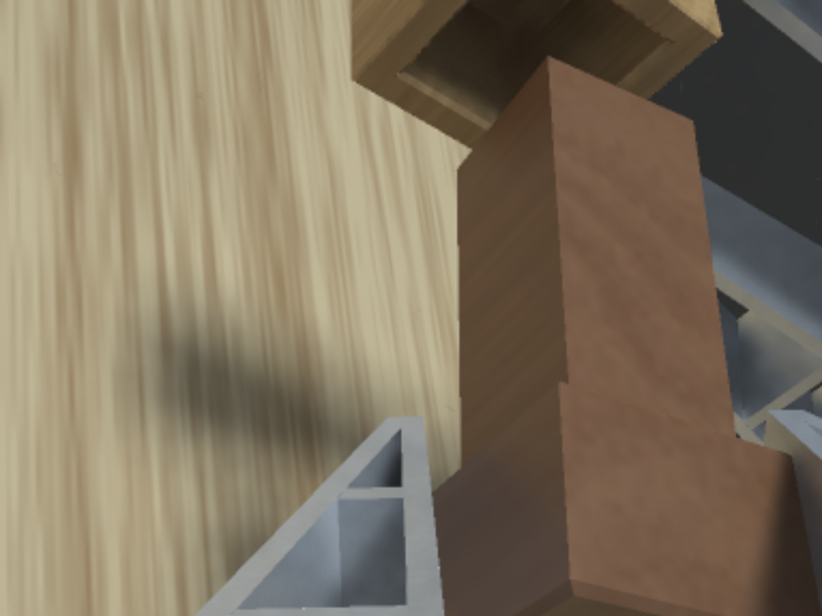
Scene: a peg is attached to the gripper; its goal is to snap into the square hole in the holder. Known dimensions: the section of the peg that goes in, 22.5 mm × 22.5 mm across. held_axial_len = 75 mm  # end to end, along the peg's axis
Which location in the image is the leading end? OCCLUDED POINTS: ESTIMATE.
(571, 139)
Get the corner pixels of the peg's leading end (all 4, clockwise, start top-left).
(549, 58), (680, 117), (590, 209), (467, 161)
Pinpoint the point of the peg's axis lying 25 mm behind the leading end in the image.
(582, 289)
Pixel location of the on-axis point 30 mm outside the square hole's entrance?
(553, 229)
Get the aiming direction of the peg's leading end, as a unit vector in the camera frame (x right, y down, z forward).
[0.00, -0.88, 0.48]
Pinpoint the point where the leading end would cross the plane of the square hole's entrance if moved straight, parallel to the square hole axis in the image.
(566, 98)
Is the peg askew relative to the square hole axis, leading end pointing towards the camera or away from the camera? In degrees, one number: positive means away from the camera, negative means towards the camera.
-2
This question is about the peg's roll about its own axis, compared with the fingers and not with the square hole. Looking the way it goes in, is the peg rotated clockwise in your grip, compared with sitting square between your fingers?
Yes
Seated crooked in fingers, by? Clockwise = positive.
+28°
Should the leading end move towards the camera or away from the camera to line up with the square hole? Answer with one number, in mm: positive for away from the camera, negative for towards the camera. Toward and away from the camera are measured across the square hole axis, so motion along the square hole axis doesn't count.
-7.3
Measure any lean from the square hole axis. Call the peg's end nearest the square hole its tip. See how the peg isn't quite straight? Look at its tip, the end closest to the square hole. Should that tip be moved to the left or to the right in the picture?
Left
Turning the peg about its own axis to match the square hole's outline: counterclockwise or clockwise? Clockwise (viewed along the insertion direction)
clockwise
